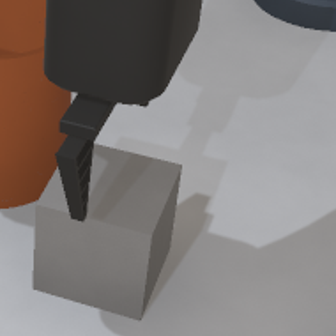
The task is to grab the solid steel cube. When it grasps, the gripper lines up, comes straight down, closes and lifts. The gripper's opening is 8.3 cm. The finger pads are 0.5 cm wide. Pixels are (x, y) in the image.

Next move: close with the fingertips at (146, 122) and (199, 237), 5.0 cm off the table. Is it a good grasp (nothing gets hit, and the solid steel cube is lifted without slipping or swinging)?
No
